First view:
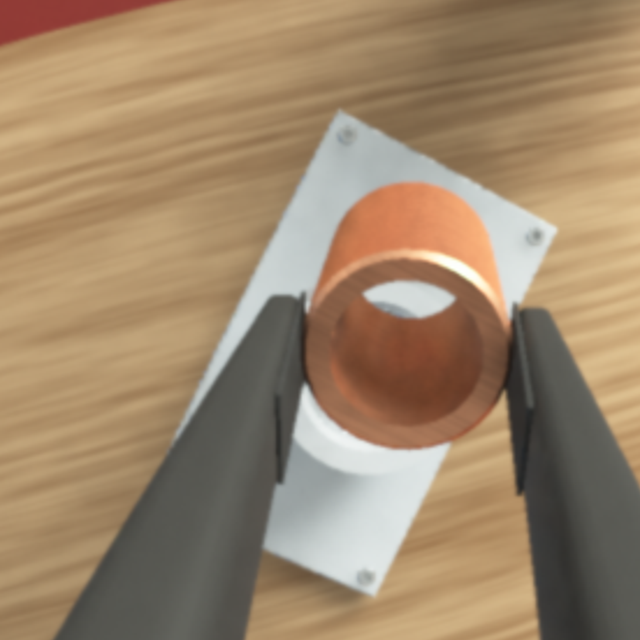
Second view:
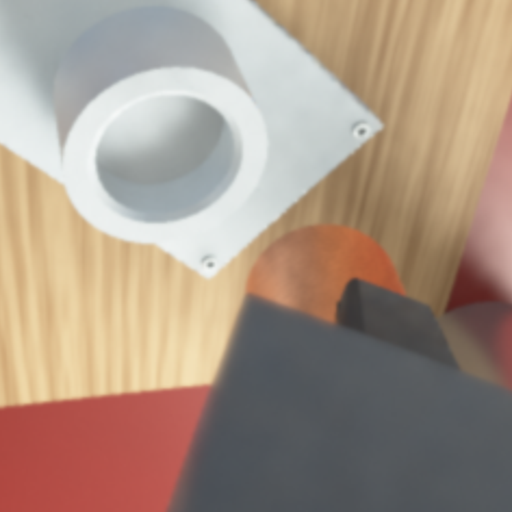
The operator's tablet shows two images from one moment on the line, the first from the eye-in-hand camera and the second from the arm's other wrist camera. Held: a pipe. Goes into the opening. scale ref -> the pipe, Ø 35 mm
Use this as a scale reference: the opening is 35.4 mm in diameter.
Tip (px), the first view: x=411, y=262
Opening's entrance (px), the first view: x=372, y=376
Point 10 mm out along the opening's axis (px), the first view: x=379, y=380
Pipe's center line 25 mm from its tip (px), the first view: x=409, y=296
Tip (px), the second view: x=322, y=296
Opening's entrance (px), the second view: x=166, y=159
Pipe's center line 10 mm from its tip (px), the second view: x=326, y=316
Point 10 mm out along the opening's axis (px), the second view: x=172, y=181
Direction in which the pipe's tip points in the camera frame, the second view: [-0.15, -0.55, 0.82]
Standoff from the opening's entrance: 47.3 mm
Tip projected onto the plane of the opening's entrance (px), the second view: x=271, y=180
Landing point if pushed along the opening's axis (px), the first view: x=375, y=263
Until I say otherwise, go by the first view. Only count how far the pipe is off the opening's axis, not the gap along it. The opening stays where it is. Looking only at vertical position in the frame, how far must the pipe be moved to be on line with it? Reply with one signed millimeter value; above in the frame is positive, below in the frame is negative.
-29.2 mm
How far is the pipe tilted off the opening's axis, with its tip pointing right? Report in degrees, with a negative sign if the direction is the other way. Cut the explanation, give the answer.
11
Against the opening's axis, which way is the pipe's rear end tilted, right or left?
Left
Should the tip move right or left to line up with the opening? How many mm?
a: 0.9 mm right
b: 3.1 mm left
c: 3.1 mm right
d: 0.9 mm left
d
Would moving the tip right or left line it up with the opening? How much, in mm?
0.9 mm left
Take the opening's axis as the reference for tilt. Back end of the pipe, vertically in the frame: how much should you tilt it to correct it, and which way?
16°, up
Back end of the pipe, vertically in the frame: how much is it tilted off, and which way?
16°, down
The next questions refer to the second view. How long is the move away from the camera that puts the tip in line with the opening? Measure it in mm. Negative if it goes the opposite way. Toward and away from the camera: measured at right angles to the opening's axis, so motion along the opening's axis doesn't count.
-17.9
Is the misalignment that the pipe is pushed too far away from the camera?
Yes
